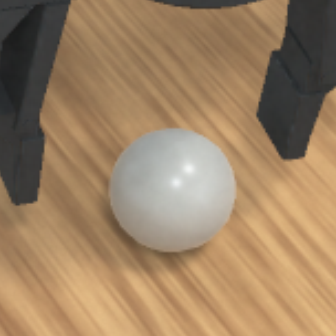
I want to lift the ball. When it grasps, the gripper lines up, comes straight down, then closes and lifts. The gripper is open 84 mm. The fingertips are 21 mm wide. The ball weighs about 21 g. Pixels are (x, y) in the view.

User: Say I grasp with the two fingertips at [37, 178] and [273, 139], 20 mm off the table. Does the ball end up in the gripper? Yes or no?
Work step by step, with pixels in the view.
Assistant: Way in: clear.
The fingers overlap it by 20 mm from their tips.
Width at the pads: 39 mm
Once gripped, the pads press on it about 10° from head-on.
Weight: about 21 g
Center of mass: [172, 190], 12 mm horizontally from the middle of where it's gripped
The pads can hold that.
Answer: Yes
